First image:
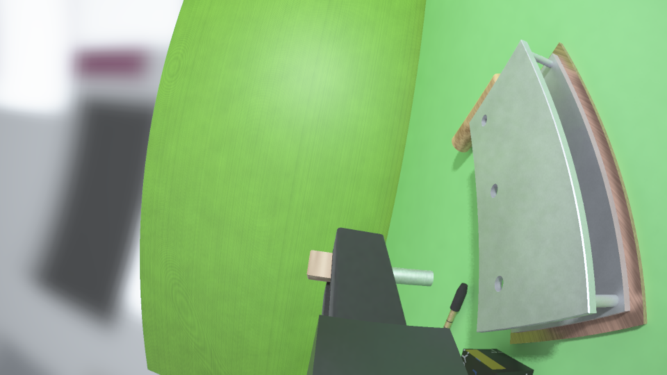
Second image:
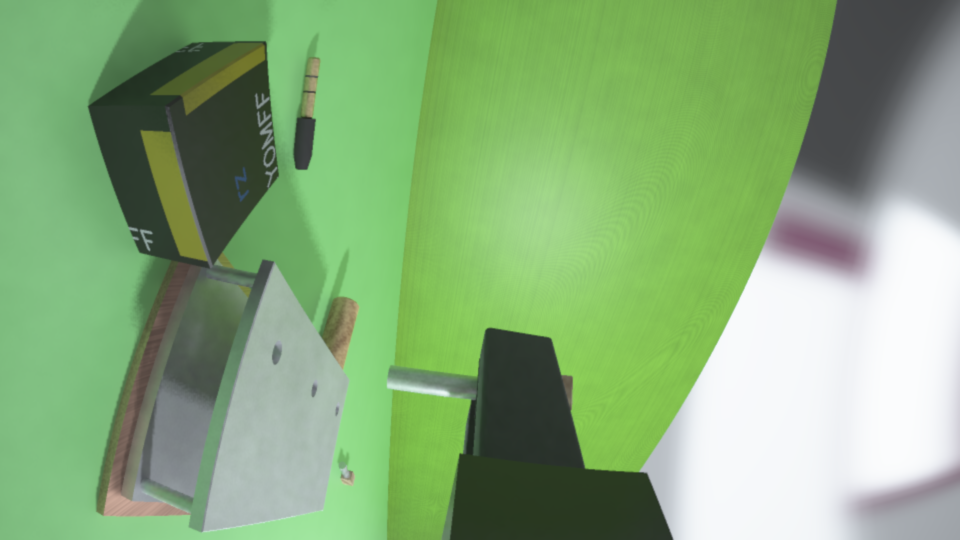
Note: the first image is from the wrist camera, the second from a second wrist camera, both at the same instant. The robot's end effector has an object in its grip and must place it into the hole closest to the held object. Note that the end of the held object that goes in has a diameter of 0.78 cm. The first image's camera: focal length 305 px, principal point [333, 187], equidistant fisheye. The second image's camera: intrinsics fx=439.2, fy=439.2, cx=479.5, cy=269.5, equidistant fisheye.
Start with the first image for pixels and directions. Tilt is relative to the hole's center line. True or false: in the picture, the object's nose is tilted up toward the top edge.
True
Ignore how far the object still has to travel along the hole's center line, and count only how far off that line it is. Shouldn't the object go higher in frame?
Yes
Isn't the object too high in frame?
No
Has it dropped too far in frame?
Yes
